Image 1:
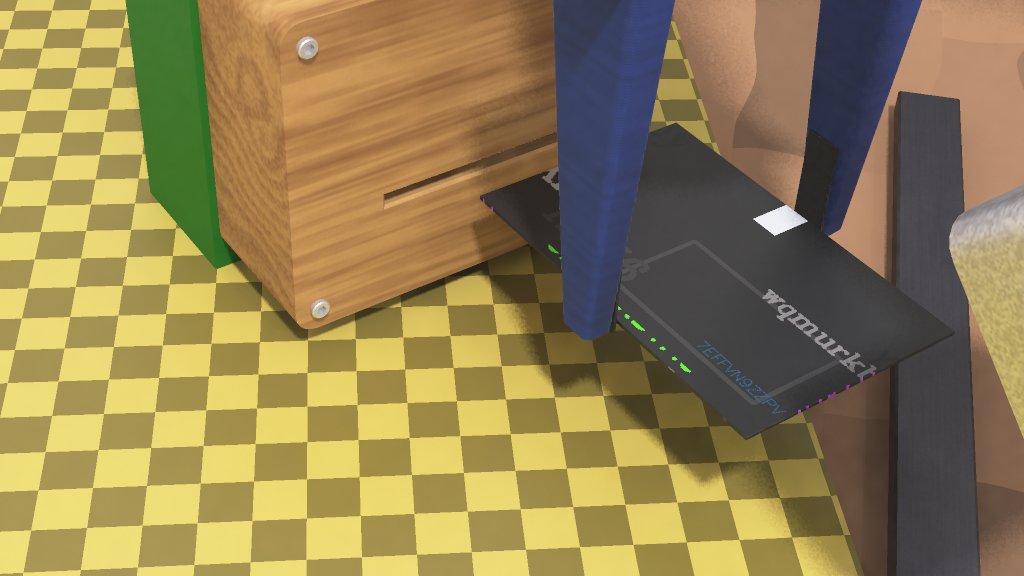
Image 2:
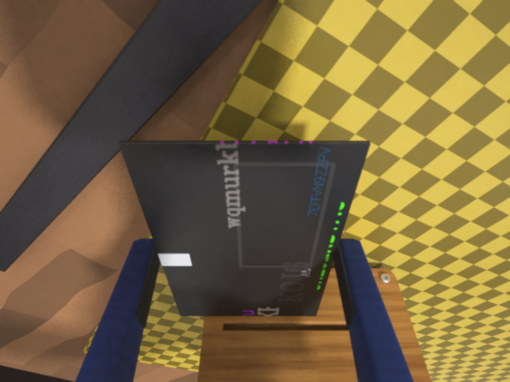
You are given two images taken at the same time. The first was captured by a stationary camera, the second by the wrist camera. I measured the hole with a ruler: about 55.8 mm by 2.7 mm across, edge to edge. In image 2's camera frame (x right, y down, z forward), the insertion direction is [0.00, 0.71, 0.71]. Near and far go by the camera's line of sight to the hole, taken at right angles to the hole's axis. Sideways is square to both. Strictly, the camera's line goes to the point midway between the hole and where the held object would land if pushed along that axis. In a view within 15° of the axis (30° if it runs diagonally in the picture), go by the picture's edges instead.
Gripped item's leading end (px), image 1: (580, 159)
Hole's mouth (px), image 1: (495, 161)
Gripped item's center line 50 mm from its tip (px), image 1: (729, 280)
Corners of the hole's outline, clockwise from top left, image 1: (386, 195), (598, 119), (597, 129), (386, 206)
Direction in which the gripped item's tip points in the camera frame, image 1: [-0.57, -0.54, 0.62]
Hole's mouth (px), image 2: (290, 326)
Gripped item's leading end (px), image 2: (248, 315)
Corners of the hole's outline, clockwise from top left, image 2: (223, 322), (357, 322), (358, 329), (222, 329)
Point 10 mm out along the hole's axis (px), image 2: (292, 315)
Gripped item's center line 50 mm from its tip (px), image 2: (246, 240)
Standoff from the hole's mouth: 0.0079 m
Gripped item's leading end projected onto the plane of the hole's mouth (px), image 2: (248, 323)
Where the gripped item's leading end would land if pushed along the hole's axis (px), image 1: (559, 141)
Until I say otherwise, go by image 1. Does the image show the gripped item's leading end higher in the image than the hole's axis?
Yes
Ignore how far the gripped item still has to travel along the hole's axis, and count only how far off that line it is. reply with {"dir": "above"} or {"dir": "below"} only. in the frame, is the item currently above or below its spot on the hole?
{"dir": "above"}
